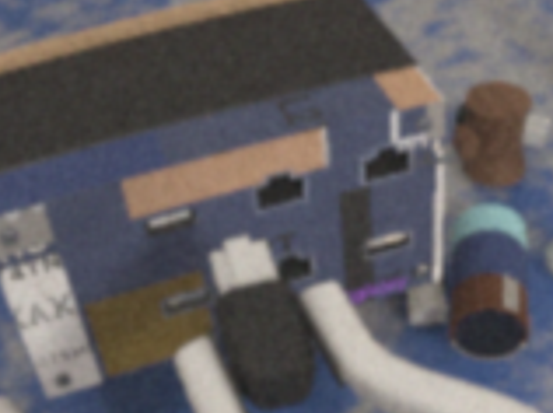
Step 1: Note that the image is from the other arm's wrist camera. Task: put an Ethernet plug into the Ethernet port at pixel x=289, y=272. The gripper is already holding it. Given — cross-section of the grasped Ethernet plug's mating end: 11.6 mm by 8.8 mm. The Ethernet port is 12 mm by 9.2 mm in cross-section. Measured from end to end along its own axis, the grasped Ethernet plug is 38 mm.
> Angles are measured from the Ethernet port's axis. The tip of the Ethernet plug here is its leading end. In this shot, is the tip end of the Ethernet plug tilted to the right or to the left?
It's tilted to the right.

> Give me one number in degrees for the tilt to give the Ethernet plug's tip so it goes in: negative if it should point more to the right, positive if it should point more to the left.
+4°

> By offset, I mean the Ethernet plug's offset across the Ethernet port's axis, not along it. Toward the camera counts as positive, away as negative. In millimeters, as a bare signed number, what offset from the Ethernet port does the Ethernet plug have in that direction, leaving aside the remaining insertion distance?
38.1

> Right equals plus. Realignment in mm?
9.2 mm
